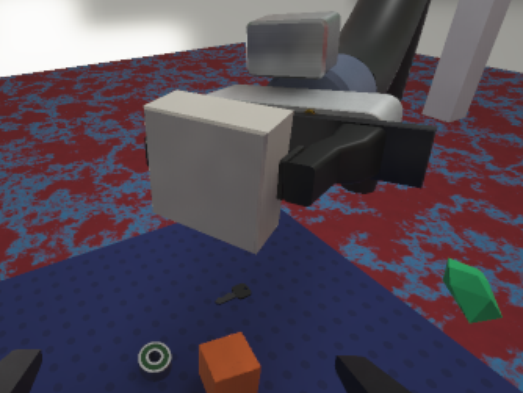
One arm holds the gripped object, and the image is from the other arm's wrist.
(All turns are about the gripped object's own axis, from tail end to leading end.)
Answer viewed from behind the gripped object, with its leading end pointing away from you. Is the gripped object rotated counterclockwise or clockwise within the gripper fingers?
Counterclockwise
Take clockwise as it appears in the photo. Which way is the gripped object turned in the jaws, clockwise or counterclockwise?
Clockwise
